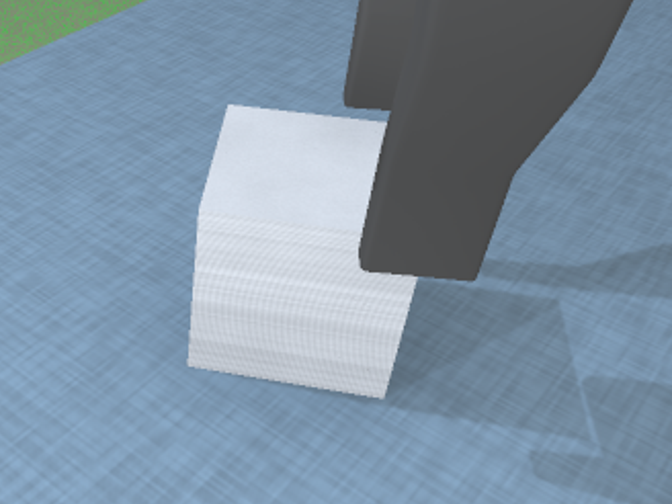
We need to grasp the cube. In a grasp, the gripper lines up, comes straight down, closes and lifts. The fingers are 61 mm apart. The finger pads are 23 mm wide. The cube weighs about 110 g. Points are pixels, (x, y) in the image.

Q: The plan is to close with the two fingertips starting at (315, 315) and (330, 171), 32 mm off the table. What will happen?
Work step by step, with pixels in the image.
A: Way in: clear.
The fingers overlap it by 18 mm from their tips.
Width at the pads: 49 mm
Once gripped, the pads press on it head-on.
Weight: about 110 g
Center of mass: (303, 246), 4 mm horizontally from the middle of where it's gripped
The pads can hold that.
Answer: It's held firmly, and lifts cleanly.
